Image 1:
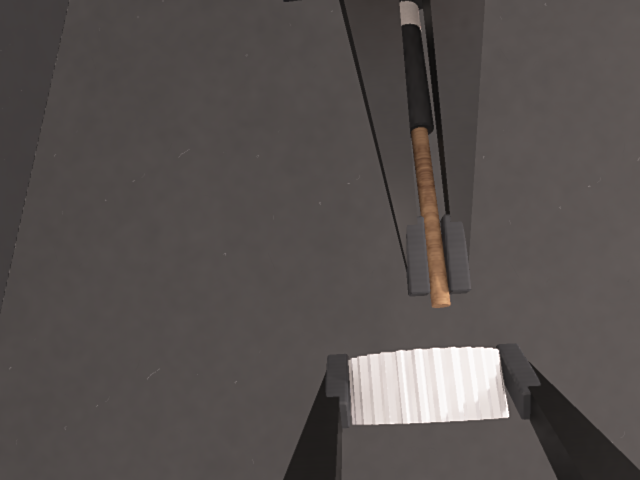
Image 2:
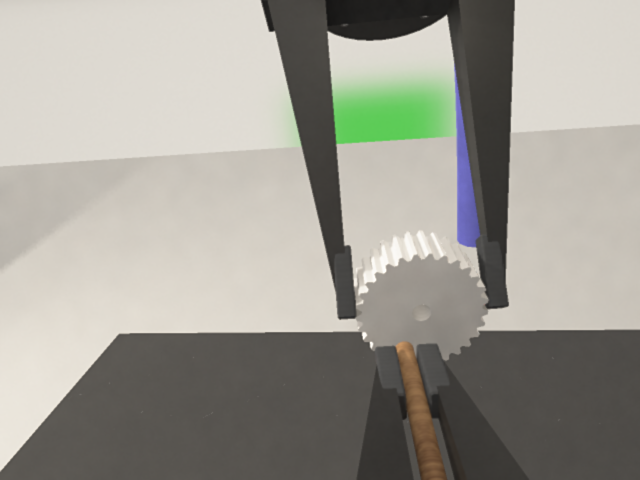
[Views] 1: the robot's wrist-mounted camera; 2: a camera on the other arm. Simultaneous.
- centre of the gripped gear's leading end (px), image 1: x=421, y=356
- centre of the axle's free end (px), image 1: x=441, y=306
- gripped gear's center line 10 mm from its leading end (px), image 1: x=425, y=390
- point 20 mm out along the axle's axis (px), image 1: x=449, y=369
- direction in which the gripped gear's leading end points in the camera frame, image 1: [-0.05, -0.95, 0.31]
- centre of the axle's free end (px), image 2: x=404, y=349
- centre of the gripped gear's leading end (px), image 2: x=421, y=312
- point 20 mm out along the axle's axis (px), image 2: x=396, y=314
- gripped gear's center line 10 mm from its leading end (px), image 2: x=416, y=297
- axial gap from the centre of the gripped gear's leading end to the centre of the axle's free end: 16 mm
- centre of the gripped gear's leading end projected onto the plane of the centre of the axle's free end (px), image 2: x=430, y=340
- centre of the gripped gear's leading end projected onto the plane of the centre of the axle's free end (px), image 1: x=415, y=306
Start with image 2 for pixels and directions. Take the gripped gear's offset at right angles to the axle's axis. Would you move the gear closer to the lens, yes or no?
No
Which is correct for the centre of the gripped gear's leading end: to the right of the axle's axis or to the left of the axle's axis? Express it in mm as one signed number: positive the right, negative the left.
9
